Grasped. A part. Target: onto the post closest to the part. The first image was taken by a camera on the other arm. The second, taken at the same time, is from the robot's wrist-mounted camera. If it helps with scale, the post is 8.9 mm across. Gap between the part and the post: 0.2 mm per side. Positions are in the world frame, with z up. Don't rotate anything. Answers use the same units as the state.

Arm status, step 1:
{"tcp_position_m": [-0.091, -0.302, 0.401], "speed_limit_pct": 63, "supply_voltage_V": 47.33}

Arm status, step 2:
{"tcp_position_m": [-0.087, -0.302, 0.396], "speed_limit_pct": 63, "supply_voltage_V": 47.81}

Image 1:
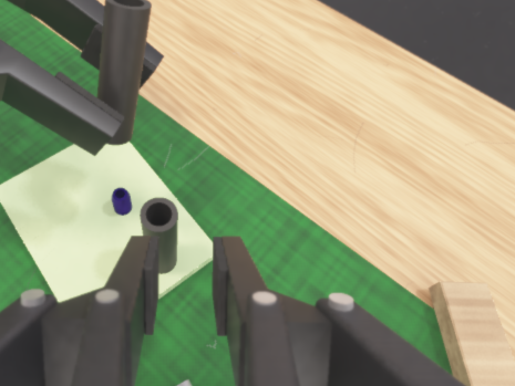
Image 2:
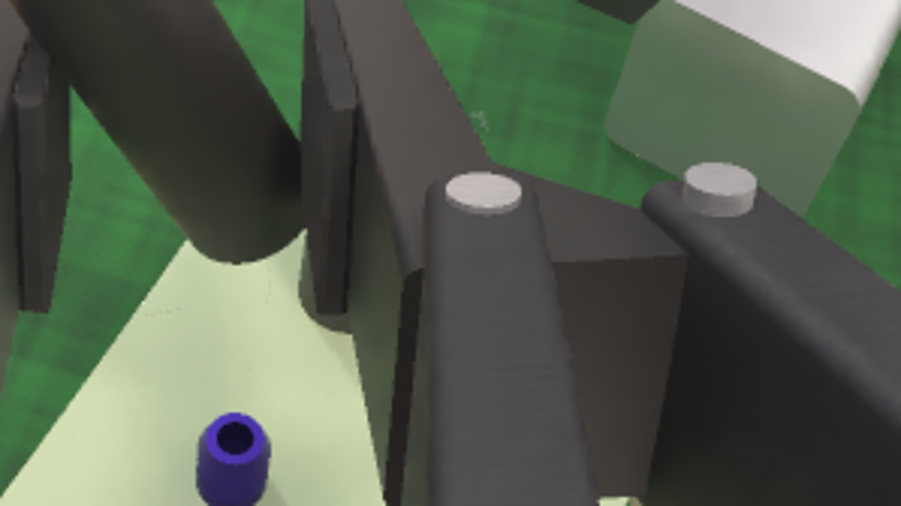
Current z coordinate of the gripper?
0.396
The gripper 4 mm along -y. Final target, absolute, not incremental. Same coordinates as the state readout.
[-0.087, -0.306, 0.396]
